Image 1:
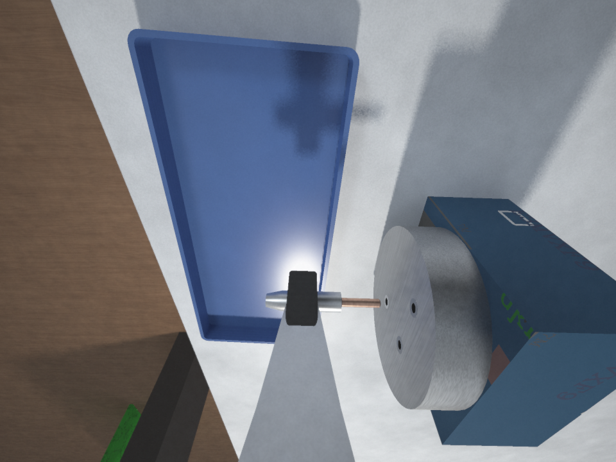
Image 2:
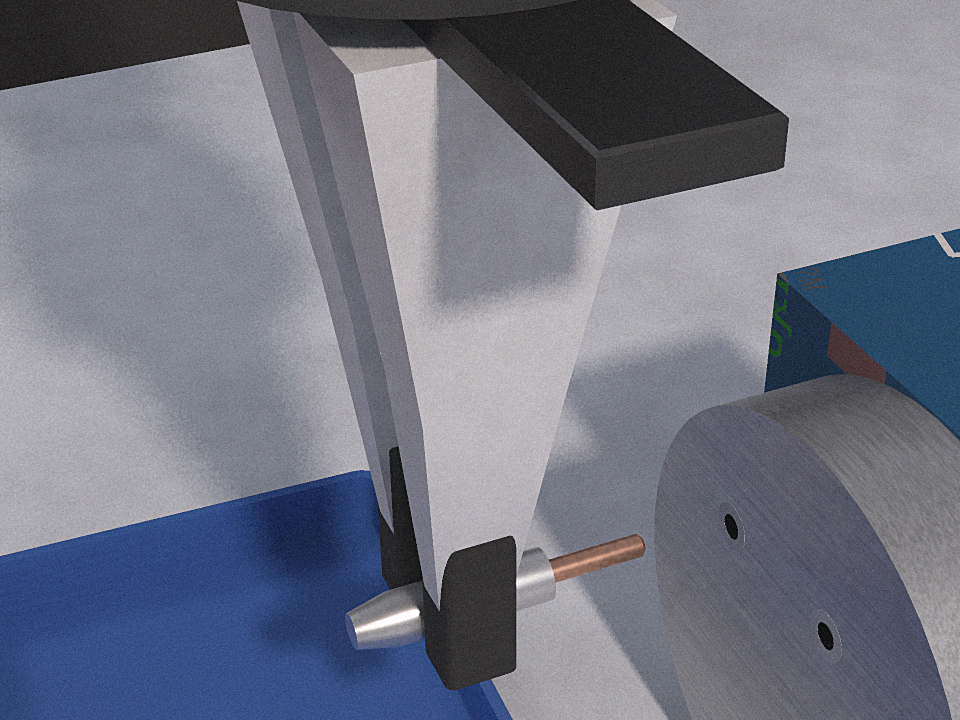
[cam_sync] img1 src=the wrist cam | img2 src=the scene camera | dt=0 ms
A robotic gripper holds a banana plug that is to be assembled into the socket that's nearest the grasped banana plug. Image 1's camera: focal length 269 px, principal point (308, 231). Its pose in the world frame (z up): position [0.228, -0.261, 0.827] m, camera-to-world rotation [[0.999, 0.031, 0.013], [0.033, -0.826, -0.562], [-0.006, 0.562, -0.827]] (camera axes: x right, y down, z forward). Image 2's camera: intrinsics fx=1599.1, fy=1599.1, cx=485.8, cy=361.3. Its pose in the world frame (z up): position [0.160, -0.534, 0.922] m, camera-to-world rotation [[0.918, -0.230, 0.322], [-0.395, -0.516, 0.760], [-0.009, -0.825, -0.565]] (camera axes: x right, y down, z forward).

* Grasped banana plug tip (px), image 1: (379, 303)
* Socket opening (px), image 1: (413, 308)
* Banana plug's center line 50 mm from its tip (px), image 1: (269, 300)
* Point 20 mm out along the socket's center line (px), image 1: (370, 306)
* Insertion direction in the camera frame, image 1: [1.00, 0.03, 0.01]
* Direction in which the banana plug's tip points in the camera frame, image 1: [1.00, 0.03, 0.01]
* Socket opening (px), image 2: (731, 526)
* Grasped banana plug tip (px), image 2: (641, 544)
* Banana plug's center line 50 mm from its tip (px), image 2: (360, 628)
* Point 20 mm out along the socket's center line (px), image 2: (626, 558)
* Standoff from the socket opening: 16 mm
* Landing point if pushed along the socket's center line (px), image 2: (724, 519)
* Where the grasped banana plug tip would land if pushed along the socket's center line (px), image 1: (414, 304)
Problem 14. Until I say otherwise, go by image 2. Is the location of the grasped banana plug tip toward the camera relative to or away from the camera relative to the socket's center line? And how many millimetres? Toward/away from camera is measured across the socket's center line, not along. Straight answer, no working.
Away, 2 mm
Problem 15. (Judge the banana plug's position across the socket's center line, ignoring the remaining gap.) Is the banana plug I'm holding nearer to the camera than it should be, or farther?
It's farther than it should be.
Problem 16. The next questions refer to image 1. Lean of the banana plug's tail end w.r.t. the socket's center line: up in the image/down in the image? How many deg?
0 degrees
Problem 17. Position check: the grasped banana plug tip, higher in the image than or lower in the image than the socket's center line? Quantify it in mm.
Higher, 2 mm
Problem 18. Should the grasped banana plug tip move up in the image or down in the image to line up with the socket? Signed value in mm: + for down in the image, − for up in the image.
+2
